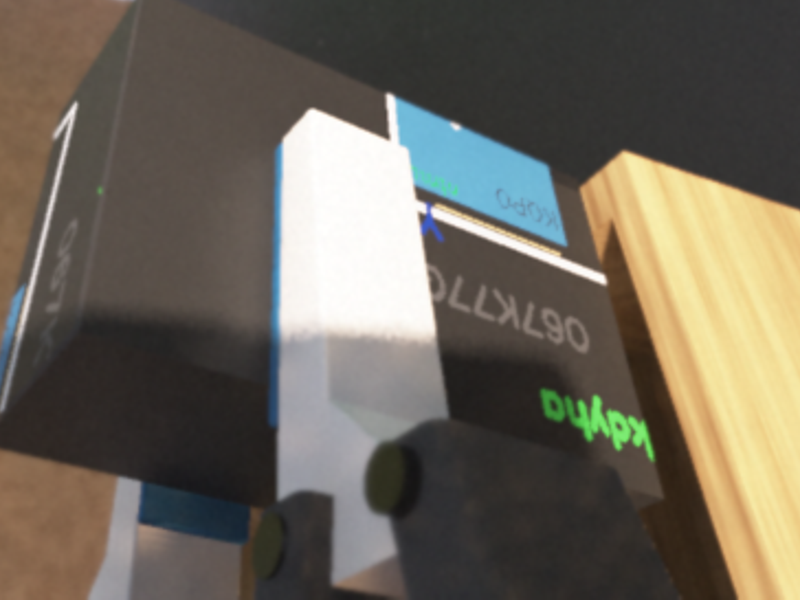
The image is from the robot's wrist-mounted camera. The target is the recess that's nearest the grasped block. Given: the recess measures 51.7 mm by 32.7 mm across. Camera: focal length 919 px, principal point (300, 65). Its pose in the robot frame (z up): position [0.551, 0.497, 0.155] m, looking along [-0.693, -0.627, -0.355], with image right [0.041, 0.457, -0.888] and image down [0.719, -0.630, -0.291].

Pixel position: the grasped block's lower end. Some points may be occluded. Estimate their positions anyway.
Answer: (547, 360)
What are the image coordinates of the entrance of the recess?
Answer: (584, 437)
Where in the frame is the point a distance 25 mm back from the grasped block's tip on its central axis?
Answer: (402, 311)
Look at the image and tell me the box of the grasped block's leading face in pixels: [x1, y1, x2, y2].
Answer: [465, 180, 666, 565]
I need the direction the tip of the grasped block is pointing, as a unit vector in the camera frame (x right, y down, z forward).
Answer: [0.85, 0.38, 0.37]
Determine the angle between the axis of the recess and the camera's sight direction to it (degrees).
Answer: 48
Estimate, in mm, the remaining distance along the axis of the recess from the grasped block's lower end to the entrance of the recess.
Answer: 5.7 mm
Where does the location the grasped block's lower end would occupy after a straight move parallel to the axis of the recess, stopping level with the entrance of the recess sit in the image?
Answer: (579, 367)
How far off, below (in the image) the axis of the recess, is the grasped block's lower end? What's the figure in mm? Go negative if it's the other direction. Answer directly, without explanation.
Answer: -9.0
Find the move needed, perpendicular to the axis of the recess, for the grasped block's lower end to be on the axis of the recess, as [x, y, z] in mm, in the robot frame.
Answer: [9.0, -2.4, 0.0]
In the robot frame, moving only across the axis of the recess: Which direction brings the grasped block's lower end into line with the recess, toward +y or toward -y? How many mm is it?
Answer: 2.4 mm -y
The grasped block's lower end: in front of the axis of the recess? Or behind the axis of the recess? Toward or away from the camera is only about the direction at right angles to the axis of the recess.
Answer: Behind
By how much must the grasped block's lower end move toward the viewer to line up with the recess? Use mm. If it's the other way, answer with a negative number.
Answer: 2.4
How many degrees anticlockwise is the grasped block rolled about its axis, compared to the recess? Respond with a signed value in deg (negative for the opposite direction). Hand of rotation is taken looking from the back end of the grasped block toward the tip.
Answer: 0
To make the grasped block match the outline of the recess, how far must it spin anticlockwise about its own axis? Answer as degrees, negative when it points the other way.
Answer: 0
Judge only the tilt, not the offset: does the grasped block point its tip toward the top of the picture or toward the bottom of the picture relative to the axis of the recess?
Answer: Down
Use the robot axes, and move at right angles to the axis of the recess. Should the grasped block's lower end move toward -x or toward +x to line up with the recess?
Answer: +x
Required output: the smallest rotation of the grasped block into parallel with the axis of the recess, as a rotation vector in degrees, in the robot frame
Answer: [4, 3, 0]
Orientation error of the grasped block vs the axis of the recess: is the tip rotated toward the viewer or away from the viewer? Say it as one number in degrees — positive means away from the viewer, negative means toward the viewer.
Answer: 2
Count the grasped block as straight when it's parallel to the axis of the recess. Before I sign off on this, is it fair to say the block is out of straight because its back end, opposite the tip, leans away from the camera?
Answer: No
